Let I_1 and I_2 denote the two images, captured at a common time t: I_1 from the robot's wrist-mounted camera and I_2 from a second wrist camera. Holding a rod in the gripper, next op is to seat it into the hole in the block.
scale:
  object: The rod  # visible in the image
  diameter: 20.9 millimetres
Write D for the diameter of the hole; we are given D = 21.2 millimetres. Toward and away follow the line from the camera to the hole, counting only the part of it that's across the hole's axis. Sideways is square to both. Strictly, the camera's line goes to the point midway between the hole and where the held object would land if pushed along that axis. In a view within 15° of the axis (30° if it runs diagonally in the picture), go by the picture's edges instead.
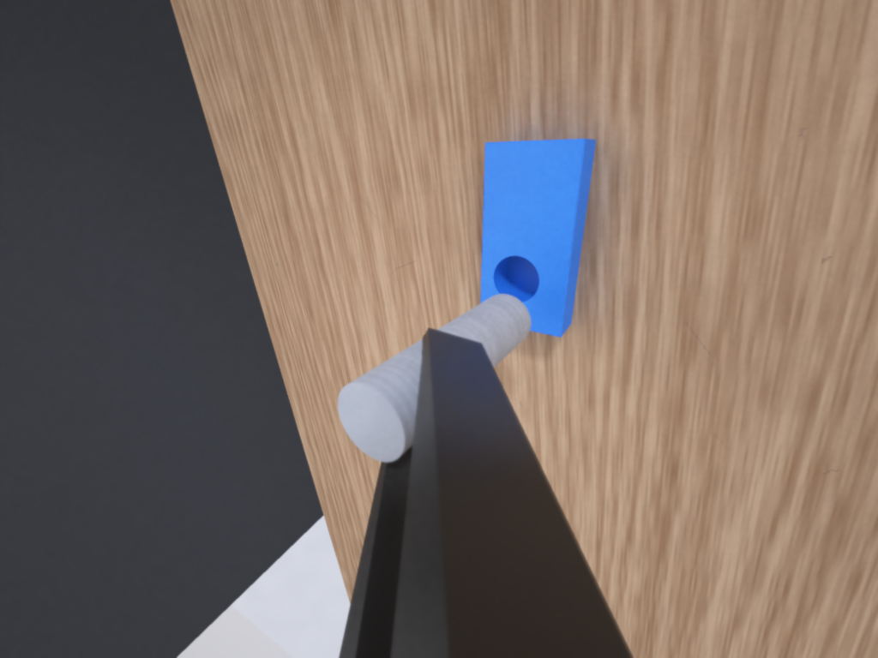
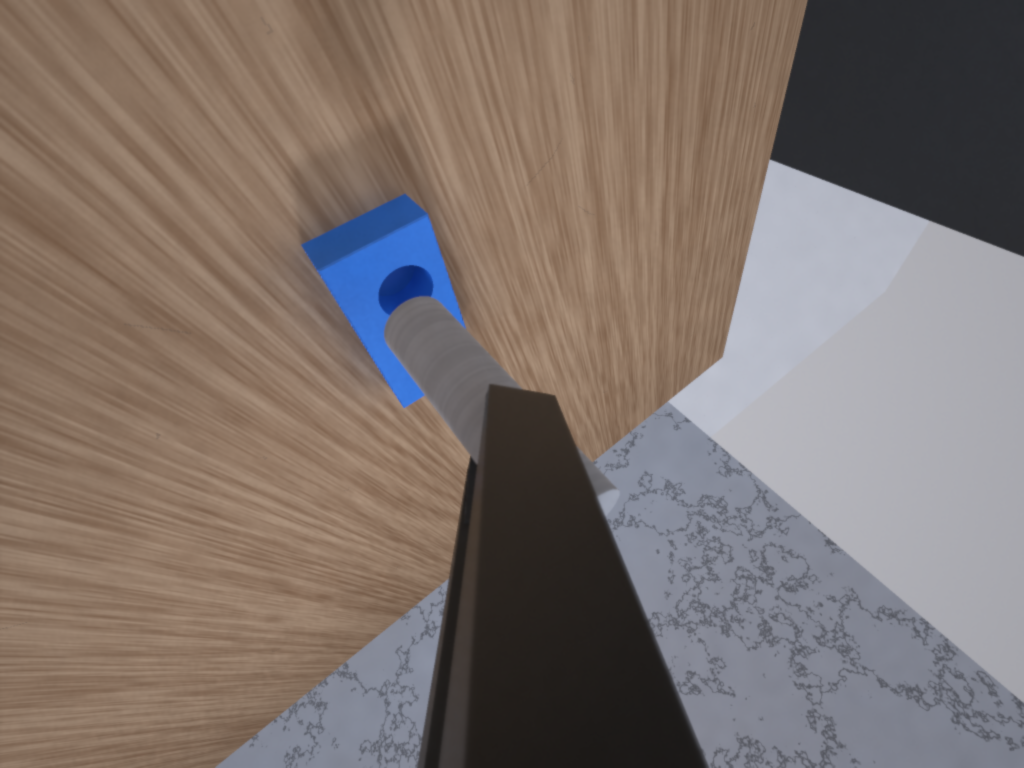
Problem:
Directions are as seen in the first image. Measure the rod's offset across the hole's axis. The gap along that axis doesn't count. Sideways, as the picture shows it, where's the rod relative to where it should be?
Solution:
Too far right
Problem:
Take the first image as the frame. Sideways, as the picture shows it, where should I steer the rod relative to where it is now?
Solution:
Further left
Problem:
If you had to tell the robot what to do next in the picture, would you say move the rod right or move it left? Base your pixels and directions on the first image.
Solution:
I'd say move it left.
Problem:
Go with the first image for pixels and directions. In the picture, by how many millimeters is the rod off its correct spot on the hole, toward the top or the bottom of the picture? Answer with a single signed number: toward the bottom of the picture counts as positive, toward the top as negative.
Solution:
+8.0 mm
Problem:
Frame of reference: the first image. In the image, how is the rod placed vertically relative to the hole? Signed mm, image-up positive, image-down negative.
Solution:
-8.0 mm
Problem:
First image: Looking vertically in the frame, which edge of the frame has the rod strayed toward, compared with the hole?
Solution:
The bottom edge
